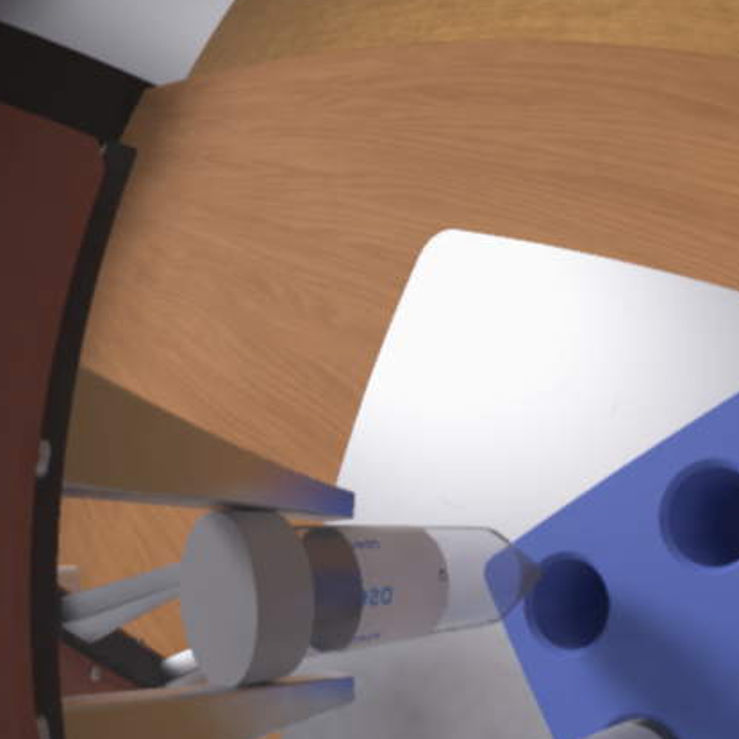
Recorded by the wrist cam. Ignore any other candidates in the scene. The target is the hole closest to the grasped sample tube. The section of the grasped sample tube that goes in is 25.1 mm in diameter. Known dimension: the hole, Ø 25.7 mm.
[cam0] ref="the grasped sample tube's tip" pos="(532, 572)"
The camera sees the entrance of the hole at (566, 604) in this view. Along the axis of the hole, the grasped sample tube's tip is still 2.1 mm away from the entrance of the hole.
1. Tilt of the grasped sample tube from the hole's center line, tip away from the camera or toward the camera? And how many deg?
0°
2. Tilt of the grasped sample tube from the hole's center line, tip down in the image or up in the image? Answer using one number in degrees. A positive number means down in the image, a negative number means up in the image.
-3
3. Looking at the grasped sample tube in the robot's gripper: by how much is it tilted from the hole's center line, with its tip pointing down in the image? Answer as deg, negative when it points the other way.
-3
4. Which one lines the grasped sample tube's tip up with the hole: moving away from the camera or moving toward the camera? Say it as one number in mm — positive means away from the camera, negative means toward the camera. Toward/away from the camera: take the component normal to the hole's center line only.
-9.8
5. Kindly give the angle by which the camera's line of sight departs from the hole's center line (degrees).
33
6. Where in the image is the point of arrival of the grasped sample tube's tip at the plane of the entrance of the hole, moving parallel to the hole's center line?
(536, 572)
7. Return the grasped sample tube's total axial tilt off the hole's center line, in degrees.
3
